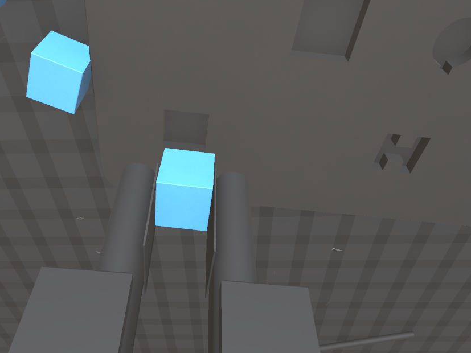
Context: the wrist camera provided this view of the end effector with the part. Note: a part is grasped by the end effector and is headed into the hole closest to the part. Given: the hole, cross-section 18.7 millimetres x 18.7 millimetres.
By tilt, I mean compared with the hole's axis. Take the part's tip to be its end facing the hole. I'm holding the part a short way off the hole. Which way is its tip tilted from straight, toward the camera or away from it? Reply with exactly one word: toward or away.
away

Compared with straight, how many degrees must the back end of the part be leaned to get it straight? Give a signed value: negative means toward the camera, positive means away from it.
+4.9°

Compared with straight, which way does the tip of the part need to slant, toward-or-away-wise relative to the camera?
Toward the camera

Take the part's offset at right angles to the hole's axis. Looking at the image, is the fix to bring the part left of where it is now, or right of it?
The fix is to bring it left.

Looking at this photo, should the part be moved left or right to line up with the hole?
It should be moved left.

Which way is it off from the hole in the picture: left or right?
Right
